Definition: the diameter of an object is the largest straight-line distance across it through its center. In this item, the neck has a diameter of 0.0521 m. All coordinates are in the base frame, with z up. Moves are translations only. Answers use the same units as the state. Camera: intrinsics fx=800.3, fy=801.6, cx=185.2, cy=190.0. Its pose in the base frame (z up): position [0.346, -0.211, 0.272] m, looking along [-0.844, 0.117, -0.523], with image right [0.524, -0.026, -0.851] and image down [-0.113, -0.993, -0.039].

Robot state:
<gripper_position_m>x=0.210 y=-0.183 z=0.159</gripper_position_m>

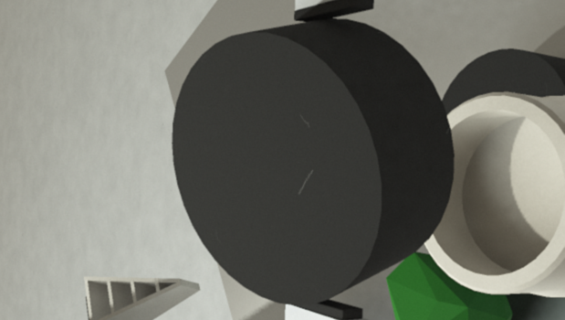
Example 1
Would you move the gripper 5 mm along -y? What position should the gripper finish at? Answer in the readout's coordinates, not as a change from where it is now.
x=0.210 y=-0.188 z=0.159
